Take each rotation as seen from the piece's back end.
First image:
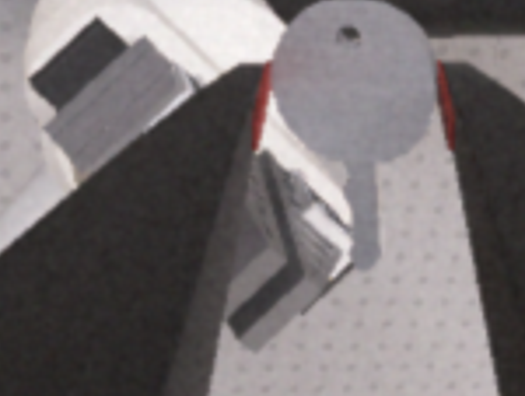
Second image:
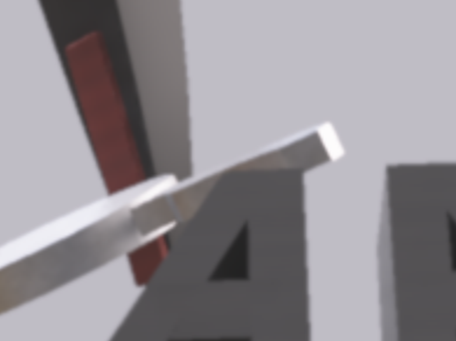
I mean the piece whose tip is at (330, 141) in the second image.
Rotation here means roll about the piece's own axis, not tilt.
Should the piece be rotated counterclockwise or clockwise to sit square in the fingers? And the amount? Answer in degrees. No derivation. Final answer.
16° counterclockwise
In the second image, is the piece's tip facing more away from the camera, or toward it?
toward
